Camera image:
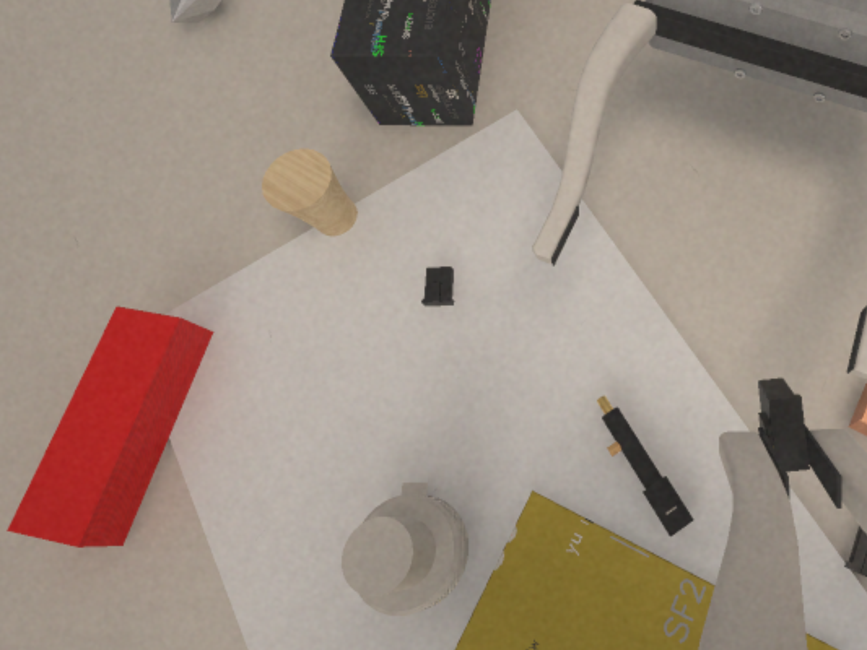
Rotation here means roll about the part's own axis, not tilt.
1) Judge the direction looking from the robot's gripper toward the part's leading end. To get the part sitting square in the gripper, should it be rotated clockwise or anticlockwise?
clockwise

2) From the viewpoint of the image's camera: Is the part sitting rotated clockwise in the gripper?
no
